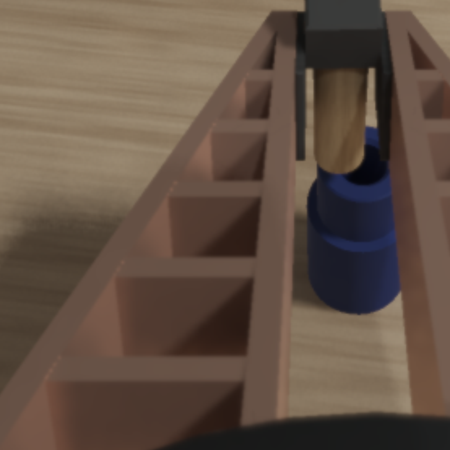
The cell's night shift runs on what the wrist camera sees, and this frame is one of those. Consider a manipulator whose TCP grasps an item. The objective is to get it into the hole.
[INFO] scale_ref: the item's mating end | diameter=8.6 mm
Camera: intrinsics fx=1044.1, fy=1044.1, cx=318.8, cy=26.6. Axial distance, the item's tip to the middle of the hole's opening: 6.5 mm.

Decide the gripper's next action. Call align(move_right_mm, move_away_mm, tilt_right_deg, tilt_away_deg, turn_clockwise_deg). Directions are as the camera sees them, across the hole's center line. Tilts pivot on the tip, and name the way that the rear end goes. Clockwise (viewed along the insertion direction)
align(4.3, 3.1, 0, 0, 0)
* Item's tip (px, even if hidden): [338, 154]
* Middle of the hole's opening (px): [362, 161]
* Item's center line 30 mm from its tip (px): [341, 42]
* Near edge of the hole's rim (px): [362, 183]
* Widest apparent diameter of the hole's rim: 50 px
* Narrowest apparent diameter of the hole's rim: 42 px
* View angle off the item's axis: 34°
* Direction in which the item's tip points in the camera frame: [0.00, 0.65, 0.76]
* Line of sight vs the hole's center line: 33°
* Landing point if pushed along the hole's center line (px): [338, 175]
